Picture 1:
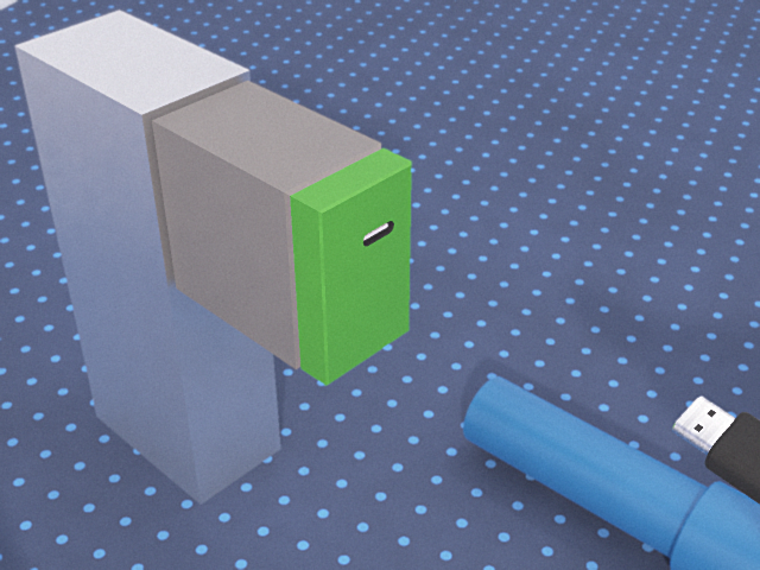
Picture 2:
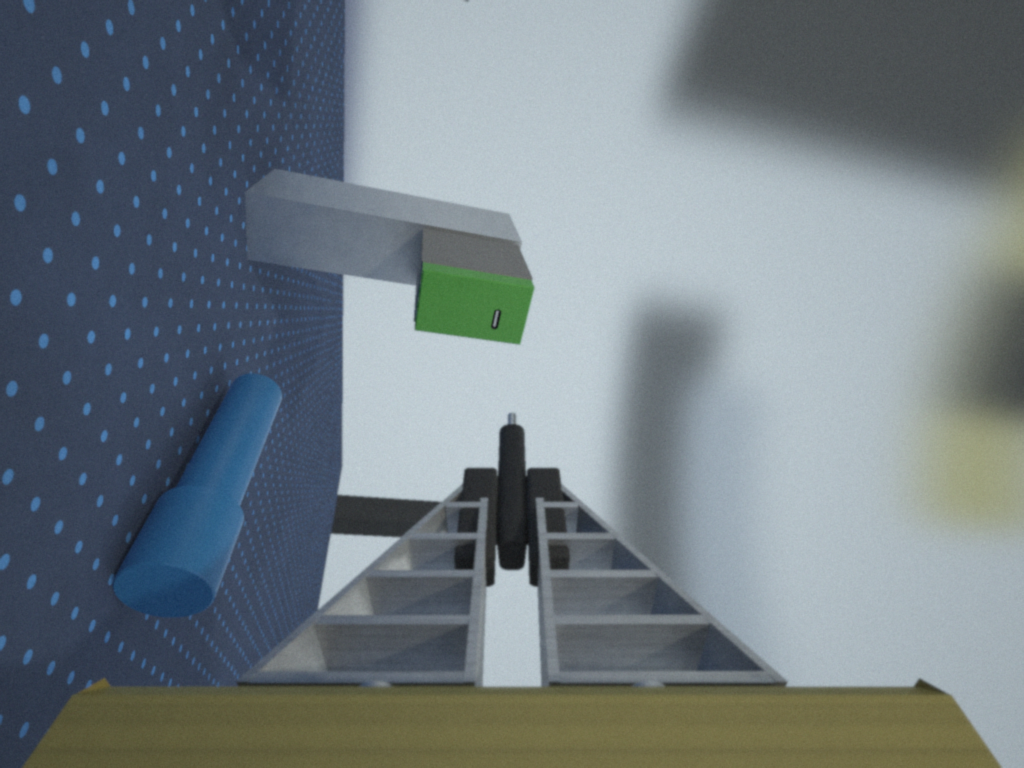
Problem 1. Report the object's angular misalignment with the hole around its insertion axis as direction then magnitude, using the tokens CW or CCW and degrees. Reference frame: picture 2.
CCW 12

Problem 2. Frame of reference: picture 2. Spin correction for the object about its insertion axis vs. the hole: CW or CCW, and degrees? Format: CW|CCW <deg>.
CW 12

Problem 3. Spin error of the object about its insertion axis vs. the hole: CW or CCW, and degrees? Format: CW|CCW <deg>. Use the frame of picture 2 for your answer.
CCW 12

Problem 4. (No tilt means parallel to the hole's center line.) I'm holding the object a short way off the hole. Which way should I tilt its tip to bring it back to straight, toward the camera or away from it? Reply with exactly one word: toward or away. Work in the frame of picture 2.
toward

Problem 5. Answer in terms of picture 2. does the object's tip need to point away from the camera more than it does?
no

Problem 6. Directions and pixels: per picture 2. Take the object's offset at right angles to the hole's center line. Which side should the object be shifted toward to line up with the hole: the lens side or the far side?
the far side

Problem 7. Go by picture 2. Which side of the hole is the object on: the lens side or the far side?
the lens side

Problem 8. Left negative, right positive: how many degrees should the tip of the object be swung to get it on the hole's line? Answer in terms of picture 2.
-7°

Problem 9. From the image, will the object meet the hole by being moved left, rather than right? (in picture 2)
No

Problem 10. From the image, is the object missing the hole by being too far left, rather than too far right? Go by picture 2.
Yes
